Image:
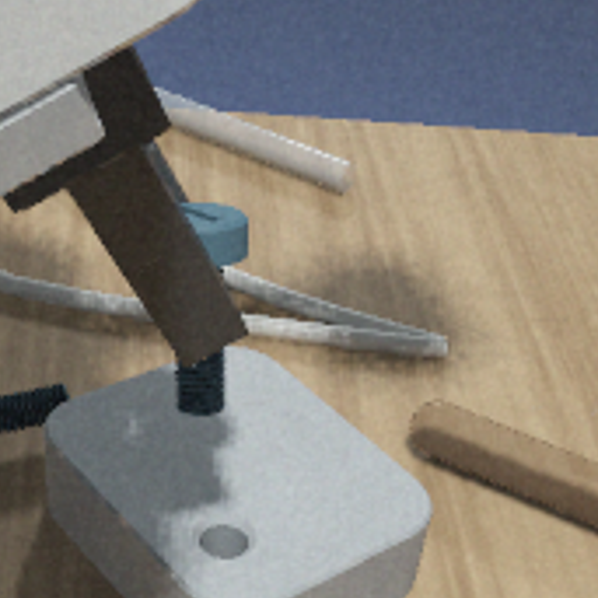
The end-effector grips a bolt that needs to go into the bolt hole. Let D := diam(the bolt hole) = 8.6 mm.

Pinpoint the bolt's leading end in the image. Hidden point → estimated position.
(201, 407)

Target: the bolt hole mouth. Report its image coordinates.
(224, 535)

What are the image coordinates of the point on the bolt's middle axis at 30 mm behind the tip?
(196, 217)

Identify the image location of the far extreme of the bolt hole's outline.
(225, 519)

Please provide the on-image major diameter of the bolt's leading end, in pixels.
49 px

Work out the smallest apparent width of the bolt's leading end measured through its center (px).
19 px

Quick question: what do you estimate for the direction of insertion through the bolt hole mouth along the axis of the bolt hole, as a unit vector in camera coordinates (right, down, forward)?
[-0.11, 0.72, 0.68]

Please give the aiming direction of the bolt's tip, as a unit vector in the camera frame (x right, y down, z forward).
[-0.02, 0.88, 0.48]

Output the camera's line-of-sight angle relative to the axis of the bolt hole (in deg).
46.3°

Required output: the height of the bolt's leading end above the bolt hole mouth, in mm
27 mm

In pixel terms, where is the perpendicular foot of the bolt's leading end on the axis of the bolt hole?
(235, 414)

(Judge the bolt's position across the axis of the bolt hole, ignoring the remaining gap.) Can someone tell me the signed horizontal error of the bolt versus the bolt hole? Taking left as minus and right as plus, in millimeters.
-5 mm

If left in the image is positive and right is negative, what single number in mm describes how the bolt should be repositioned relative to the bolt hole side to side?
-5 mm

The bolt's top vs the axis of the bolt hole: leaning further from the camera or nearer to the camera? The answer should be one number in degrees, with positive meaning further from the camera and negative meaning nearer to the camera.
14.8

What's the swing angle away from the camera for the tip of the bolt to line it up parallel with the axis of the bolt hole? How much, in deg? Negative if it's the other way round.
14.8

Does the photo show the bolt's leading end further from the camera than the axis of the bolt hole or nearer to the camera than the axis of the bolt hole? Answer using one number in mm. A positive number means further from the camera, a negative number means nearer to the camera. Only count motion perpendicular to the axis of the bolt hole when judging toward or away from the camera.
1

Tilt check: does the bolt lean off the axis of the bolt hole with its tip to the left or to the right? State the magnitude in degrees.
right, 4.8°

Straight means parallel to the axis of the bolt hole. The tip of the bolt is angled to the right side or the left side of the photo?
It is angled to the right side.
